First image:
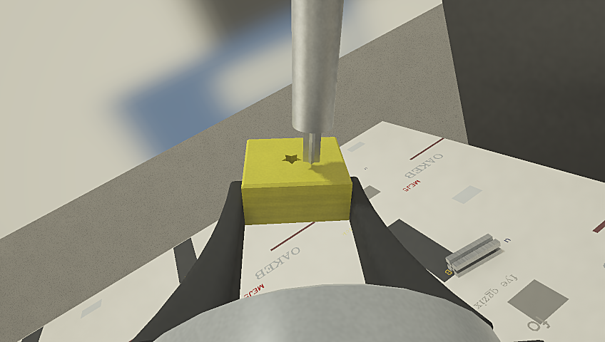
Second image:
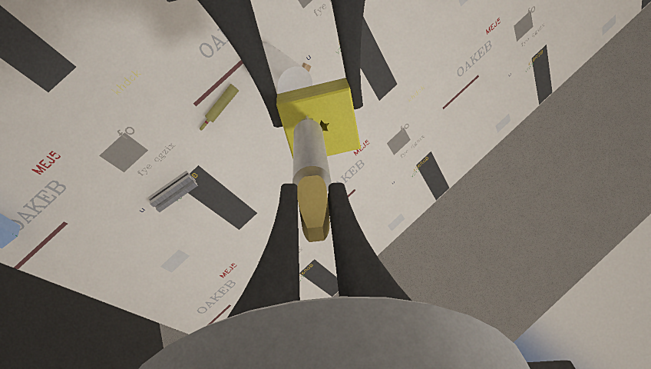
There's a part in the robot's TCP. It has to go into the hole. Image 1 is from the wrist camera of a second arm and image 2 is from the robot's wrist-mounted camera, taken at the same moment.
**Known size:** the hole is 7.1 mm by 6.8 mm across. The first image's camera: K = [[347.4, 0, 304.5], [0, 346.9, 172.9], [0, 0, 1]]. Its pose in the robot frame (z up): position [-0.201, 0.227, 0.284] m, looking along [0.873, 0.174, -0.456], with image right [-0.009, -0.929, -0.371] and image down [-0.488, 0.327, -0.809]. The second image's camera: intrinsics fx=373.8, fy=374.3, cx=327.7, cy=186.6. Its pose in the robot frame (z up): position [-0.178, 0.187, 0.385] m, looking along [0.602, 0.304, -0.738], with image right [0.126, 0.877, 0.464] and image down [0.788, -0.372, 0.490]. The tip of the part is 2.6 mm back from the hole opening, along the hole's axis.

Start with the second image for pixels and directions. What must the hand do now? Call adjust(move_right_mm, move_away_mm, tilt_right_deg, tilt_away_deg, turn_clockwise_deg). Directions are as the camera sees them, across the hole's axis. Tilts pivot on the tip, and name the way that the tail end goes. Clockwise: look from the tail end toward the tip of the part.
adjust(7.0, 5.7, 1, -2, -7)
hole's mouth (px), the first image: (291, 158)
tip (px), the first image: (311, 160)
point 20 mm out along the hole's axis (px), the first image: (290, 105)
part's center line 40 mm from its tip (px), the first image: (316, 34)
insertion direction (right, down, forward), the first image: [-0.01, 0.84, 0.54]
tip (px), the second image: (307, 120)
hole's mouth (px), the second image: (322, 126)
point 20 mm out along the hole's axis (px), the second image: (326, 145)
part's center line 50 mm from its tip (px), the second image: (311, 179)
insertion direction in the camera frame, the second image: [-0.09, -0.55, 0.83]
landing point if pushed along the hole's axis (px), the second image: (307, 118)
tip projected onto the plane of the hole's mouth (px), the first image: (311, 167)
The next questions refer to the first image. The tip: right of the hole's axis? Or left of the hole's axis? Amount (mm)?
right, 6.9 mm
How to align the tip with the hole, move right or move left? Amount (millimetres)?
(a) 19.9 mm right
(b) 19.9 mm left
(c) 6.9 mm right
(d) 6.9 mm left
d
